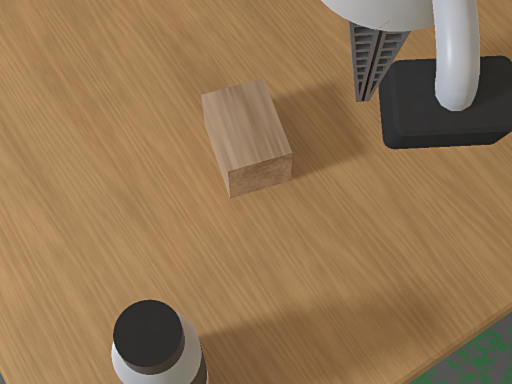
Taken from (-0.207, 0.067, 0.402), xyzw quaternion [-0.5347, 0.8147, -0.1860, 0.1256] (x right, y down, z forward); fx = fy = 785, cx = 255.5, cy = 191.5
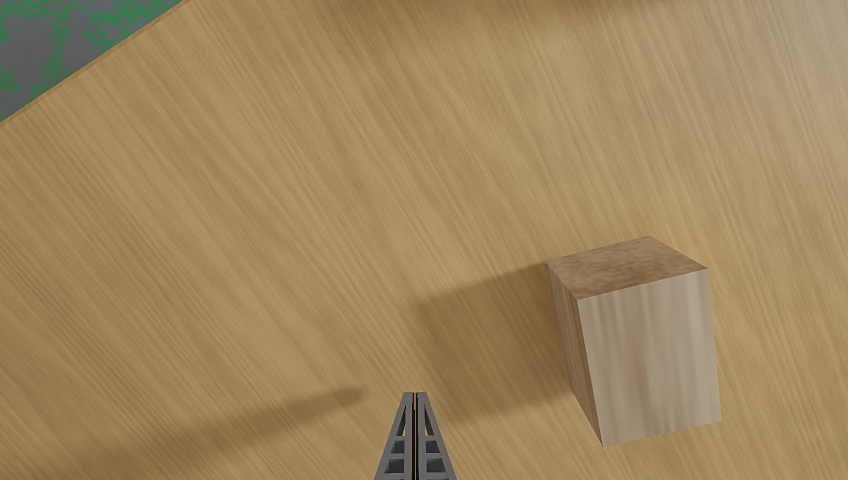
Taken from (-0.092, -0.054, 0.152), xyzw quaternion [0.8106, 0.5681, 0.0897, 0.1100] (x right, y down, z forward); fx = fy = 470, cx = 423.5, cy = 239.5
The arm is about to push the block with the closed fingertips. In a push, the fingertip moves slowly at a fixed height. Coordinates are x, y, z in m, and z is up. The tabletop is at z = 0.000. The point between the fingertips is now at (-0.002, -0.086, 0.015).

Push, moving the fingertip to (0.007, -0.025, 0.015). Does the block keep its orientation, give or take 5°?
No.

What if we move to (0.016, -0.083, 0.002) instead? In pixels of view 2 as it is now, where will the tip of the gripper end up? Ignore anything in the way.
(439, 412)
